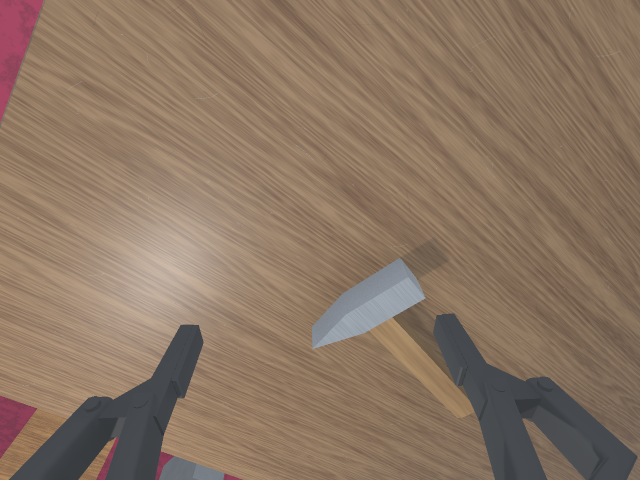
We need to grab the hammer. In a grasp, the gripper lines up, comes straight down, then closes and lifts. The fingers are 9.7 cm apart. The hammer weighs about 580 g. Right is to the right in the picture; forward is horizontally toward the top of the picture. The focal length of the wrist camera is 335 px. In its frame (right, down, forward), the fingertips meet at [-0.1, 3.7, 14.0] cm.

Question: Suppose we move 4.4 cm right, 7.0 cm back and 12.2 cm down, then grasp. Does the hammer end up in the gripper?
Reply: No.
